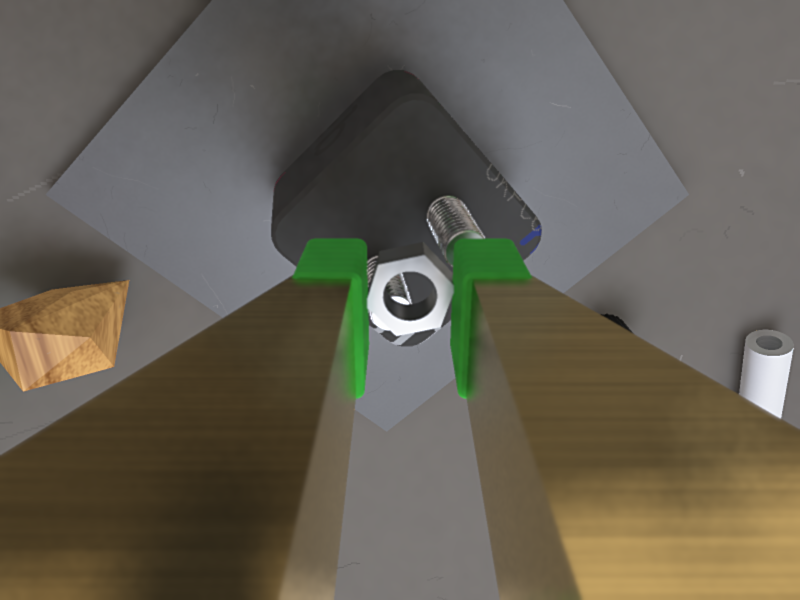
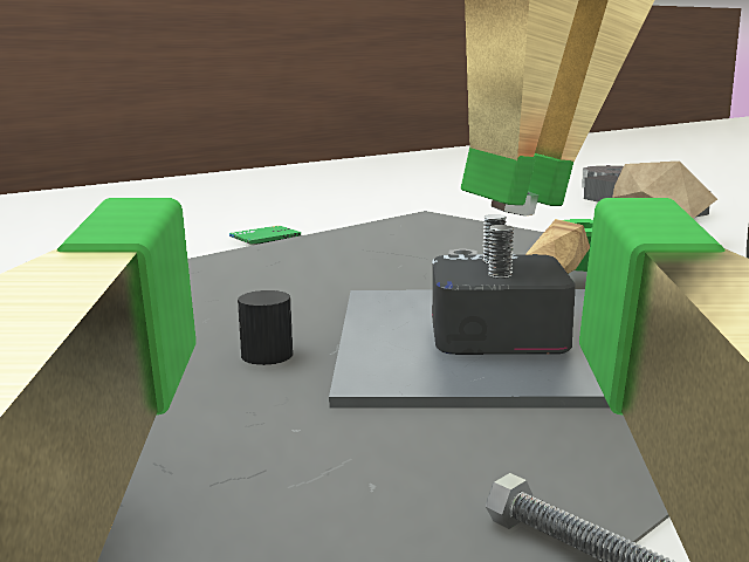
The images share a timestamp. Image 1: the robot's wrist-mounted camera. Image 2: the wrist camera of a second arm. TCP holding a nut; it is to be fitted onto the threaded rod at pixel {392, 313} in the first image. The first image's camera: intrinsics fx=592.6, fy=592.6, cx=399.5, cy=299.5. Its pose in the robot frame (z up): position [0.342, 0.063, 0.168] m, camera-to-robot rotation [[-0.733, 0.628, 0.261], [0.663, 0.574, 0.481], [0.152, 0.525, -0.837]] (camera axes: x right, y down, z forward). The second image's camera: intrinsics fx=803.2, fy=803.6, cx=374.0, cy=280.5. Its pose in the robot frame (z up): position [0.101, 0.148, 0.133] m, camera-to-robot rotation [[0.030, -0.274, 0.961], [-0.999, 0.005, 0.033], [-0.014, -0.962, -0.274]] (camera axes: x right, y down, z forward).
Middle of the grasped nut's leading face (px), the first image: (409, 280)
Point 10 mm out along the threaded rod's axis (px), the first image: (400, 346)
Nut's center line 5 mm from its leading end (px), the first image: (409, 292)
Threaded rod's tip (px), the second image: (495, 216)
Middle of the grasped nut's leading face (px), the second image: (512, 210)
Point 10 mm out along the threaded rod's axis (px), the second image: (495, 187)
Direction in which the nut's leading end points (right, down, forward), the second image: [-0.19, 0.95, 0.26]
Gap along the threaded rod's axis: 3.3 mm
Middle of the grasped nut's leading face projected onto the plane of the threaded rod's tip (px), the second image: (512, 220)
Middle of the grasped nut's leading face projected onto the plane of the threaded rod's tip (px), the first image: (406, 271)

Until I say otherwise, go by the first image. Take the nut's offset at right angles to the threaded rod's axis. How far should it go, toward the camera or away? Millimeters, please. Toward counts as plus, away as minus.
-7.8 mm

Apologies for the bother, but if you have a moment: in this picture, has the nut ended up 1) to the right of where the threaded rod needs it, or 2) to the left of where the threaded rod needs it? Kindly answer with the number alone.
1

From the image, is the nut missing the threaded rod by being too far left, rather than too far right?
No

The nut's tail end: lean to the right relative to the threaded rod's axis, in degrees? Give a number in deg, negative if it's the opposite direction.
-6.5

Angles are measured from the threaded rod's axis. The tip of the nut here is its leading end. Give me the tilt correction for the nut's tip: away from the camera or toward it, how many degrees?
Toward the camera, 9.8°

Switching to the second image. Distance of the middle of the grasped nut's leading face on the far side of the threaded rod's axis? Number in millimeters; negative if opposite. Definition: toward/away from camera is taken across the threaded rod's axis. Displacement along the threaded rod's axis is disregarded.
-7.0

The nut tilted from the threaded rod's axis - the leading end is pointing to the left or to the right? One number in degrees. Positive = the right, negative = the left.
-11.4

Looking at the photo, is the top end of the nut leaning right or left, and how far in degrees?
Right, 11.4°
